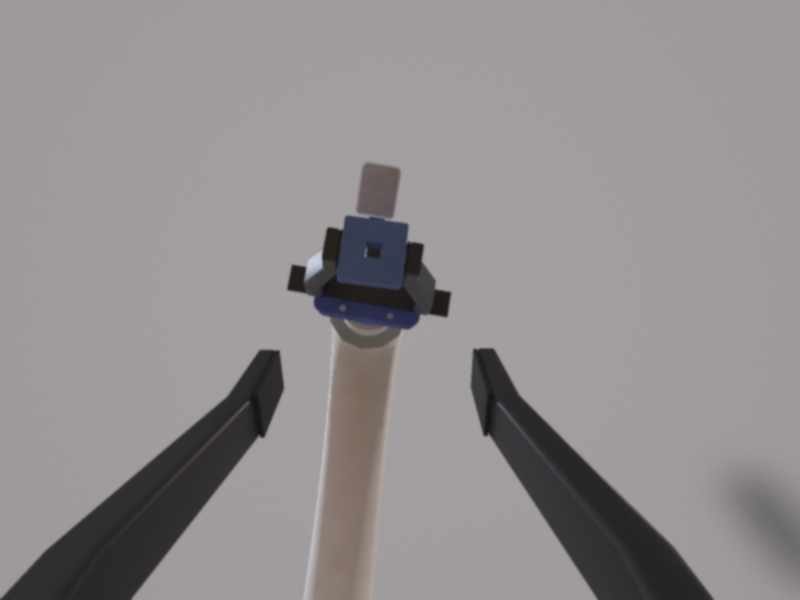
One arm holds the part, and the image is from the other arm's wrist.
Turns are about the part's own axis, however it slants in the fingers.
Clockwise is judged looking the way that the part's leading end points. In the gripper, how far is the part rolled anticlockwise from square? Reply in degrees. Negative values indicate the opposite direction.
-2.7

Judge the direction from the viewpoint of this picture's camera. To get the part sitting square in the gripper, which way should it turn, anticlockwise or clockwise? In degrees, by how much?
clockwise, 2.7°
